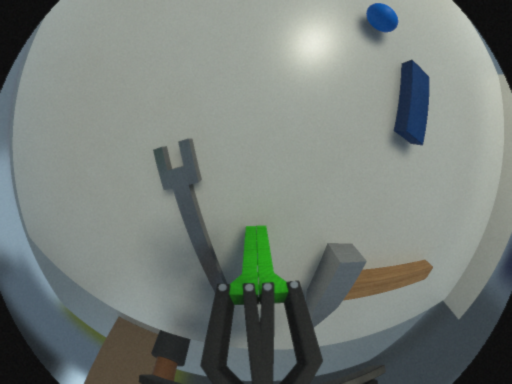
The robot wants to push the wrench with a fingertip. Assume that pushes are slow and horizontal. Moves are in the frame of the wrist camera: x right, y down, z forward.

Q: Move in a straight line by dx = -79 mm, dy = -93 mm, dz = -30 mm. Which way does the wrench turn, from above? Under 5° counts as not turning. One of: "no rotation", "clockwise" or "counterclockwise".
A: counterclockwise

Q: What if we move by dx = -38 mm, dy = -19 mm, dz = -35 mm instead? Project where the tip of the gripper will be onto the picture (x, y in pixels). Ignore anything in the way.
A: [193, 218]

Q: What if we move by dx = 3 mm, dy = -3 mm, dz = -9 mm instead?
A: [260, 234]
